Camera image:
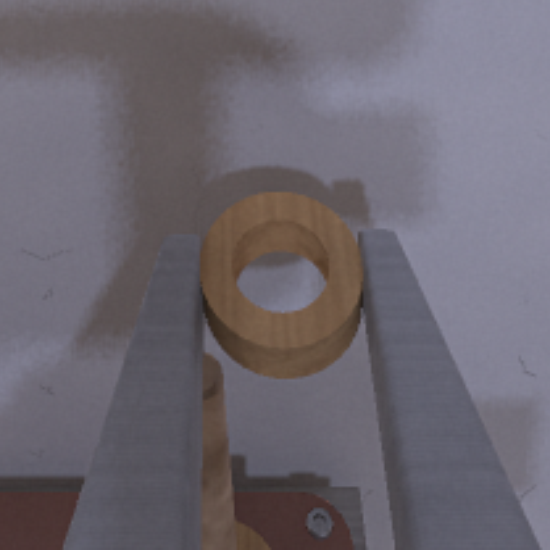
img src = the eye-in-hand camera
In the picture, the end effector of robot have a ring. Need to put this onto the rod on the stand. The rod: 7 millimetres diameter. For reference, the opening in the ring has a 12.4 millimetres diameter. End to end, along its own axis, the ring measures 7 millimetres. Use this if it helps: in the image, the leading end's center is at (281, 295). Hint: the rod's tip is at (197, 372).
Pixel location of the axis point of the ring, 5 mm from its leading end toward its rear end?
(280, 272)
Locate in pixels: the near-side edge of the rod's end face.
(198, 392)
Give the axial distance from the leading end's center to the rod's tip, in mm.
14.6
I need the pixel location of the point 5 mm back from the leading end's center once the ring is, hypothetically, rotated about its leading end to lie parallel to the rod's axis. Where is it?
(280, 268)
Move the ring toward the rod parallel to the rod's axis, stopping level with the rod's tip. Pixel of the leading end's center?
(285, 370)
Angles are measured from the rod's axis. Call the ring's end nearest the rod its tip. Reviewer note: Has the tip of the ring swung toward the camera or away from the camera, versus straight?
The tip has swung 6° away from the camera.
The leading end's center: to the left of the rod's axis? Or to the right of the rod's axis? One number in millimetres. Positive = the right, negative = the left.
12.0
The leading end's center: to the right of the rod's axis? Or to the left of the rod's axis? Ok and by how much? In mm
12.0 mm right
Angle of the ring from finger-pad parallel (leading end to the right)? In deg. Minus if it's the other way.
0
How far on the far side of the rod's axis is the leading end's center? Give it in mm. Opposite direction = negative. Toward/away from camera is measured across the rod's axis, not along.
-0.6
